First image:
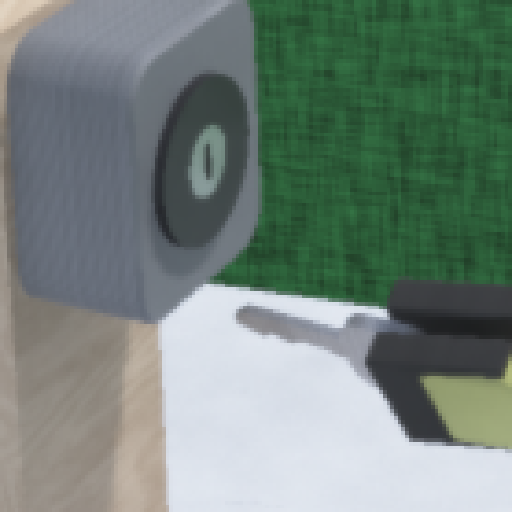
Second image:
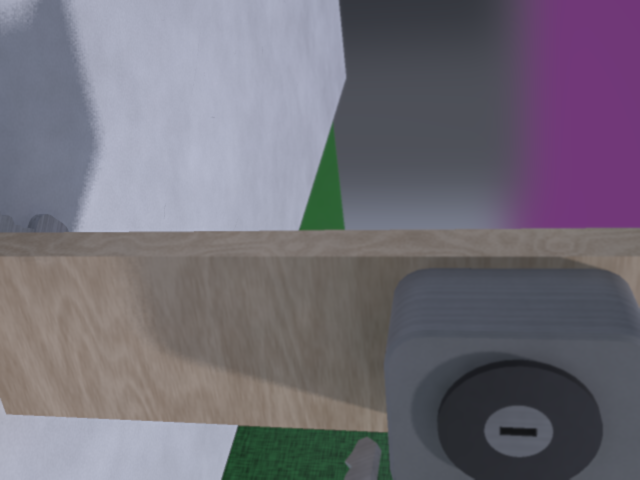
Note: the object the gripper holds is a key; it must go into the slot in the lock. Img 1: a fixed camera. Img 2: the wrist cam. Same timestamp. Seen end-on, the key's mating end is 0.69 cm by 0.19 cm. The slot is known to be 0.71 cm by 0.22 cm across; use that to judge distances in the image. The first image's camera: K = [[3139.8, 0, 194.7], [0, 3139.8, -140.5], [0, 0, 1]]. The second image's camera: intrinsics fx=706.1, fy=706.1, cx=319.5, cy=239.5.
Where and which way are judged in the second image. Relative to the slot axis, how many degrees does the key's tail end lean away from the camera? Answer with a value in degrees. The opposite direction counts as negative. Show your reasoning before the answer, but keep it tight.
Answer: If it were straight, the key would be seen about 43° from end-on
It's seen about 41° from end-on
Its tail end leans 43 - 41 = 2° toward the camera, so its tip points away from the camera
Final answer: -2
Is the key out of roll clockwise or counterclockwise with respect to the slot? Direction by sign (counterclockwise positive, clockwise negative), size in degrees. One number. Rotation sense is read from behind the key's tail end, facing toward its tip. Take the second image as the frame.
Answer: 28
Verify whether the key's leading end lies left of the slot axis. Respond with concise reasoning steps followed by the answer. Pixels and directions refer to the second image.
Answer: Tip at (365, 442), slot at (518, 431)
Gap along the axis ≈ 4.8 mm
Pushed straight in, it lands at (368, 425)
Its miss has a component of 150.4 px left
Scale that way ≈ 5.12 px/mm
Offset = 150.4 / 5.12 = 29.4 mm
Final answer: yes
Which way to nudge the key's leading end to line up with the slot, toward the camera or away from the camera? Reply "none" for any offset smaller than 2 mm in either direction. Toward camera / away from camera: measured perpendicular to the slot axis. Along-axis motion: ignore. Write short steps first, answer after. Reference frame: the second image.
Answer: The second image: tip at (365, 442), slot at (518, 431)
The first image: tip at (237, 315), slot at (207, 161)
Let g be the gap along the axis, d the offset away from the second image's camera, and s the offset to the right in the second image
s ≈ -29.4 mm
In the second image it looks 0.7 mm out along the axis: 0.67 g + 0.74 d + 0.11 s = 0.7
In the first image it looks 10.7 mm out along the axis: 0.89 g + 0.4 d - 0.2 s = 10.7
Solving: g = 5.1 mm, d = 0.7 mm
Final answer: none
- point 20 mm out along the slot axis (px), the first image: (308, 182)
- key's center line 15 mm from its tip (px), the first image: (310, 335)
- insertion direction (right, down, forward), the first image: [-0.87, -0.13, 0.47]
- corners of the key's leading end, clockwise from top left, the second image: (358, 440), (367, 436), (372, 444), (363, 447)
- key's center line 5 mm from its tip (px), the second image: (362, 459)
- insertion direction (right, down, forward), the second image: [0.17, -0.45, 0.88]
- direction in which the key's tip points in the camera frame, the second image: [0.18, -0.41, 0.90]
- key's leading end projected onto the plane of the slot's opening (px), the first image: (214, 310)
